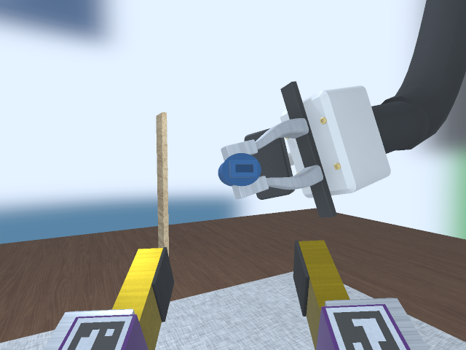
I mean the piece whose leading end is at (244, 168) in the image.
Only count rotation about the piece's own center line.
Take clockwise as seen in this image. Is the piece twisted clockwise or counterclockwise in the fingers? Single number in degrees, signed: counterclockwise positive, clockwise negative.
-16
